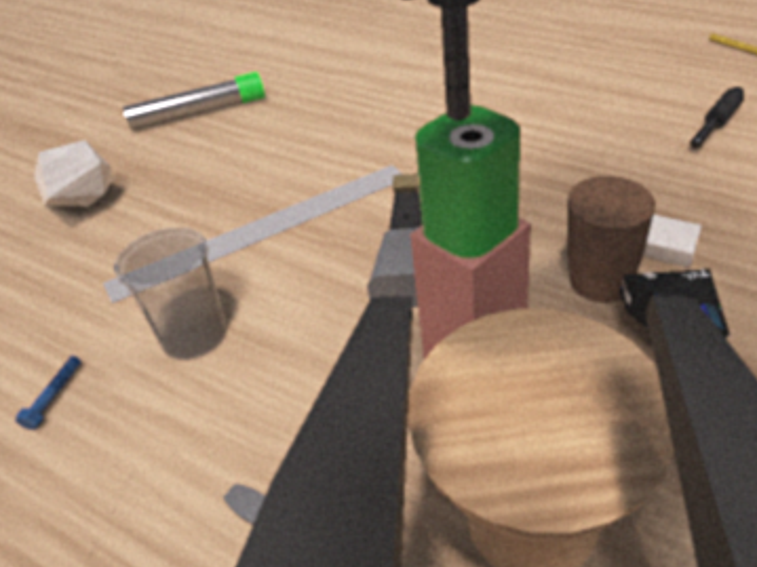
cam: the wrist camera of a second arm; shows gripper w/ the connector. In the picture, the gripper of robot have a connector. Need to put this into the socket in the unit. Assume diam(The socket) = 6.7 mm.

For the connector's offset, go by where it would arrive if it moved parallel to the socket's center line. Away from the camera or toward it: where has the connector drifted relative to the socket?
Toward it

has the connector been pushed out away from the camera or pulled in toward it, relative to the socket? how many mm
pulled in toward the camera, 18 mm

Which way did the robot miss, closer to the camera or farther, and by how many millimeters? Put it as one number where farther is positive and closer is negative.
-18 mm

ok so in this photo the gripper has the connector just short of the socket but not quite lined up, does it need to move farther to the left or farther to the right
farther to the right
